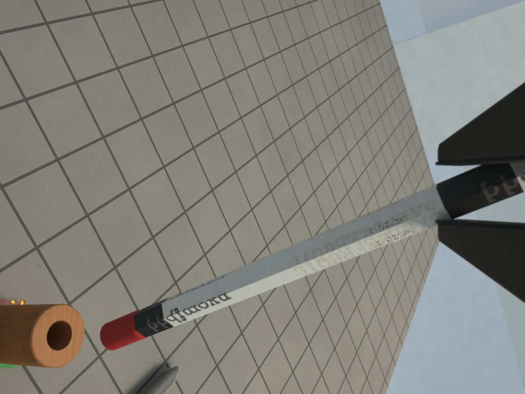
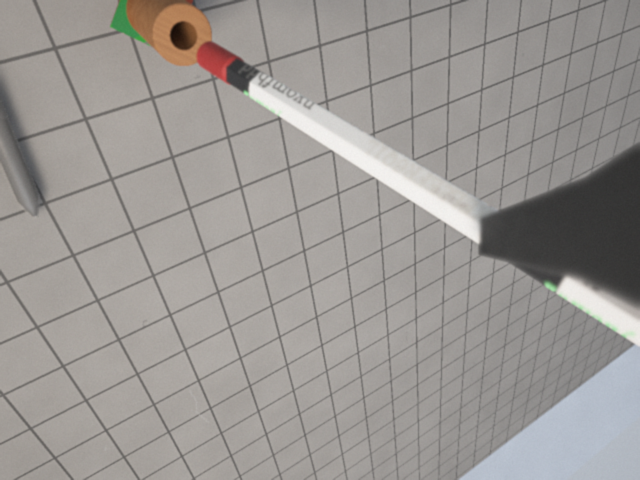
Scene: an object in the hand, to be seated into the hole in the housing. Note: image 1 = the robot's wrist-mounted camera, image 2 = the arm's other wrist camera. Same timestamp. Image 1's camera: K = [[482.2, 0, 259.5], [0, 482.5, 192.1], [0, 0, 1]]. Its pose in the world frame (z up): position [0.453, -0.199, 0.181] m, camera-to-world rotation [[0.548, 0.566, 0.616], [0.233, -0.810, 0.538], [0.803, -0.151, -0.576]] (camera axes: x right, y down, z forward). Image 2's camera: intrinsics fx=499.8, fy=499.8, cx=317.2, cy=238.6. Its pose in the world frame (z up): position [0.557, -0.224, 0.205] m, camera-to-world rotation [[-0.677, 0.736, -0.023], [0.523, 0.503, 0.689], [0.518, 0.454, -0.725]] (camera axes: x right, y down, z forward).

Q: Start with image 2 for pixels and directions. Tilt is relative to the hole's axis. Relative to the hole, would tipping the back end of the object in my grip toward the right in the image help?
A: No

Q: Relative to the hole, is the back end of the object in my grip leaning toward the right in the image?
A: Yes

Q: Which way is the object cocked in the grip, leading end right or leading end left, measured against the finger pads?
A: Left

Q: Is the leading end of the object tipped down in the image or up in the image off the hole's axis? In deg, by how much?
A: 8 degrees up

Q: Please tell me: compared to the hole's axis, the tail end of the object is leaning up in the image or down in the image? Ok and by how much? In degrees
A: 8 degrees down
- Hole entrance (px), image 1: [59, 335]
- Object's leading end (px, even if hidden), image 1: [108, 337]
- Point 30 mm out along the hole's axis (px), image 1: [128, 337]
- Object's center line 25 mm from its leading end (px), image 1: [172, 311]
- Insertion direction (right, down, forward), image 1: [-0.85, 0.13, 0.52]
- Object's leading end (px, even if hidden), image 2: [206, 53]
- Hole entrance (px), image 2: [183, 36]
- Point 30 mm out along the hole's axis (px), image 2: [215, 61]
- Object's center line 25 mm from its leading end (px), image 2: [260, 87]
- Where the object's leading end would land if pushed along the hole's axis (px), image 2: [183, 35]
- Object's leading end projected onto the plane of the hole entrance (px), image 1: [59, 335]
